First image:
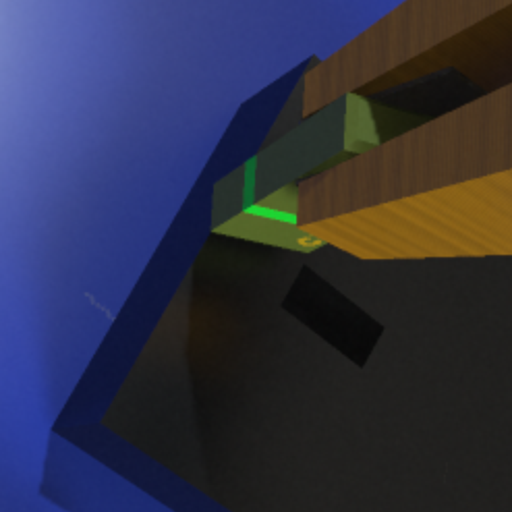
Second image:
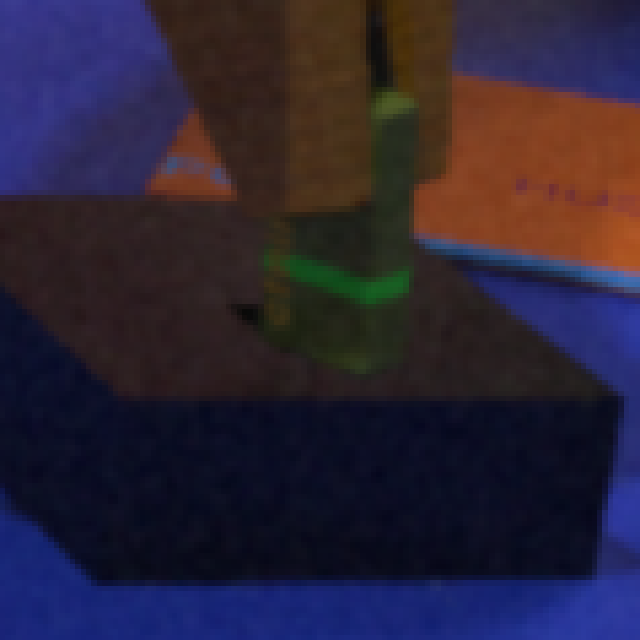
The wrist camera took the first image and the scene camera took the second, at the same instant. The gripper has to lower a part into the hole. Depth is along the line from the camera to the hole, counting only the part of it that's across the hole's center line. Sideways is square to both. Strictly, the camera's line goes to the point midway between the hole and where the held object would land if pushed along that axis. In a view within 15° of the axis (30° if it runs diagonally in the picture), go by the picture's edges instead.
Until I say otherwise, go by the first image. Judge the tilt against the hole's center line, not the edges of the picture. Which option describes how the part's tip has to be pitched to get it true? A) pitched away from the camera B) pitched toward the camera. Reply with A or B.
A
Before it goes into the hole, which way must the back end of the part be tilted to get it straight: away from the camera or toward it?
The back end must be tilted 5° toward the camera.
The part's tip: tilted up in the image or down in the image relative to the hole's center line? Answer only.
down
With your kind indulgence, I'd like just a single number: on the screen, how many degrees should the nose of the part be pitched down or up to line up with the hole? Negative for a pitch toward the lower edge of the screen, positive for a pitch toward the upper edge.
+4°
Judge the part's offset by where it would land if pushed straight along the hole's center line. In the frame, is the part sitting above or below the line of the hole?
Above
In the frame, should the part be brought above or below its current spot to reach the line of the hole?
Below
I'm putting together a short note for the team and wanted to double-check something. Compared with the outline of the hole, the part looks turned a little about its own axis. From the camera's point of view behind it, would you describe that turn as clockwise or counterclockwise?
Counterclockwise
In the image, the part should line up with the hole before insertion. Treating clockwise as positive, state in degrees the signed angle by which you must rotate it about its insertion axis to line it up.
+25°
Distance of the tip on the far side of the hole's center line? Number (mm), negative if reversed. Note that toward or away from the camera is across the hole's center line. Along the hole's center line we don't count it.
-9.2
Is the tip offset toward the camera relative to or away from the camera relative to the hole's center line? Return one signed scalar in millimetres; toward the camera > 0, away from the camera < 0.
9.2
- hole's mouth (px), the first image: [333, 317]
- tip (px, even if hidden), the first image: [257, 221]
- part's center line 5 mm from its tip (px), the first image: [278, 209]
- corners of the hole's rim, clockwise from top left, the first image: [304, 263], [385, 327], [362, 369], [280, 306]
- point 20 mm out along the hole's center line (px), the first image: [422, 294]
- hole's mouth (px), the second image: [282, 328]
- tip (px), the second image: [331, 358]
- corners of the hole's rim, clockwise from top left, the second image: [225, 304], [282, 304], [340, 352], [282, 352]
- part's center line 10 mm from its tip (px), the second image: [336, 270]
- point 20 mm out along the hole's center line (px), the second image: [308, 156]
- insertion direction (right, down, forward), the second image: [-0.11, 0.95, 0.30]
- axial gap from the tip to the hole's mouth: 3.0 mm
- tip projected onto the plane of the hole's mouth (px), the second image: [327, 384]
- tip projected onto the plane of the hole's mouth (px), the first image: [246, 226]
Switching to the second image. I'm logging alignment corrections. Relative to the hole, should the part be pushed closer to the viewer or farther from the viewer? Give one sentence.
It should be pushed farther from the viewer.
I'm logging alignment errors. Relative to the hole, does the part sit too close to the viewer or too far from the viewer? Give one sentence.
It sits too close to the viewer.
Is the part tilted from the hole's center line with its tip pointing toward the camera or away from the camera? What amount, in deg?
away, 3°
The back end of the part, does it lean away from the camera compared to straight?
No
